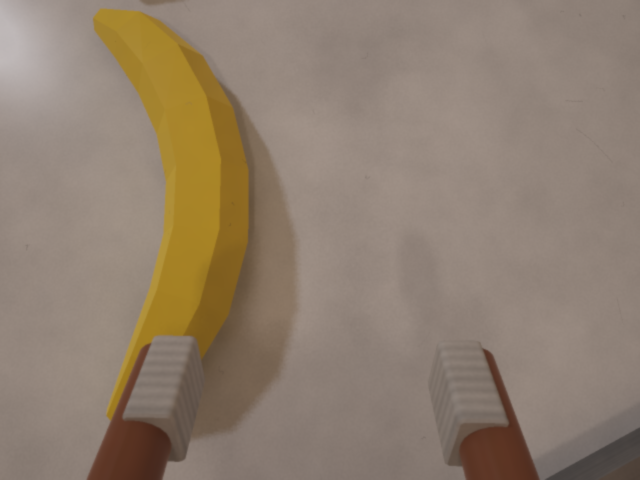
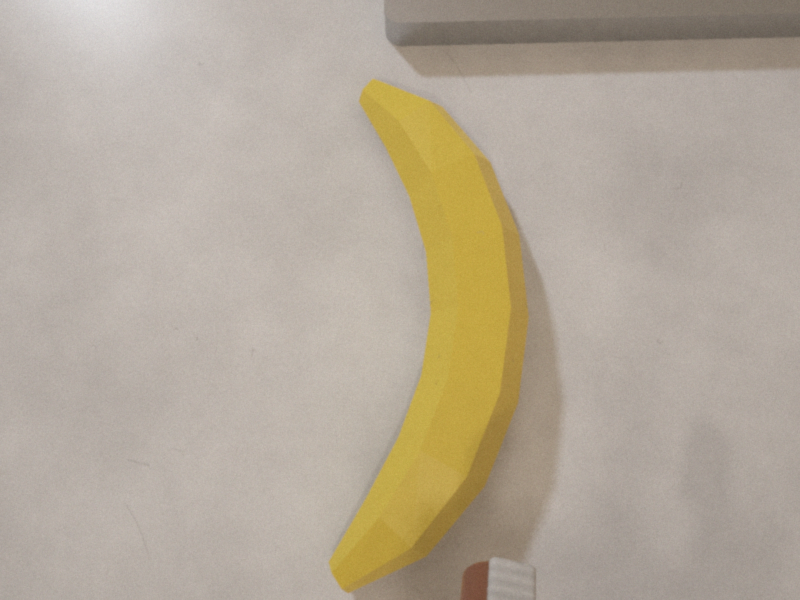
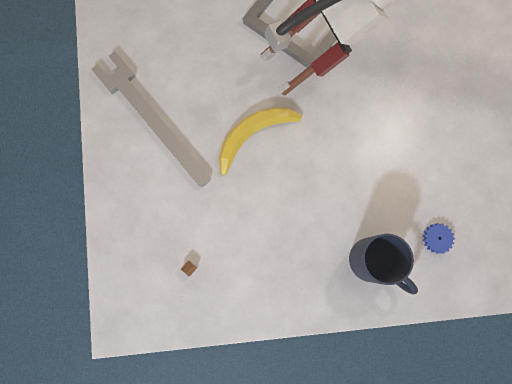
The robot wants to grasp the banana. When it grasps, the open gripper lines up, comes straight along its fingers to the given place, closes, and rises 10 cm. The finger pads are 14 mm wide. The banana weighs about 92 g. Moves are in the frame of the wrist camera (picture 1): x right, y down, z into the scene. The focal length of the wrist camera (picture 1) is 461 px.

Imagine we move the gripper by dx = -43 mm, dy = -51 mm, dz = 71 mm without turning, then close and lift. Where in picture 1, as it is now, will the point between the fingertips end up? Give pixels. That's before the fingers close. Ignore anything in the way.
(208, 182)

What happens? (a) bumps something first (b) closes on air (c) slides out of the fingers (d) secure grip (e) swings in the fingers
d

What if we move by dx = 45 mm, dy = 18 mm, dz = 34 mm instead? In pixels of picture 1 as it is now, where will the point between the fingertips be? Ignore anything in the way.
(462, 389)

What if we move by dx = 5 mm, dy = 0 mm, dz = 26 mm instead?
(336, 337)
